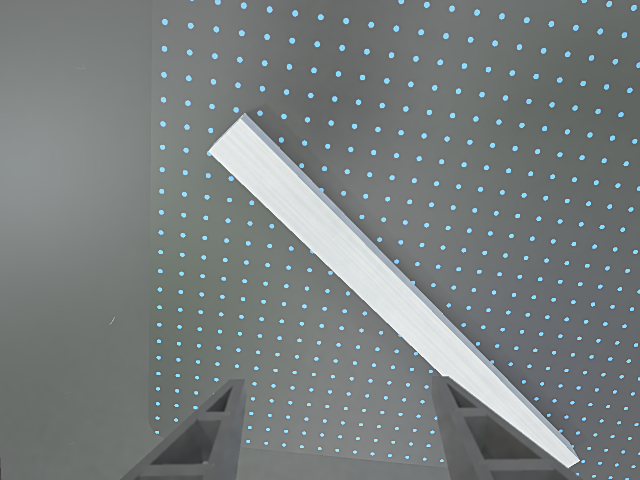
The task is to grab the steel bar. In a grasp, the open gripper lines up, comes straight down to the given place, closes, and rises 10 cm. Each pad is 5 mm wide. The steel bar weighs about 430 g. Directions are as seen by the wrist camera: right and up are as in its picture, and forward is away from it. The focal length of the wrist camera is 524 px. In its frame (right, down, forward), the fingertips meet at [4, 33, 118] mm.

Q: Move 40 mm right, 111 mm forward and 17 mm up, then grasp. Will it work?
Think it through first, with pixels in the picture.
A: Open fingertips: [372, 277] and [468, 275]
Their height above the table: 9 mm
Way in: a finger hits the steel bar at [372, 285].
Answer: No.

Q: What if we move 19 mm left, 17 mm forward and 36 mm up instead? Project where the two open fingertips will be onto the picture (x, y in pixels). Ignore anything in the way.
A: [182, 231] and [345, 229]

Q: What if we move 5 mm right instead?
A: [270, 387] and [456, 384]

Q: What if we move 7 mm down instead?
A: [246, 419] and [431, 416]
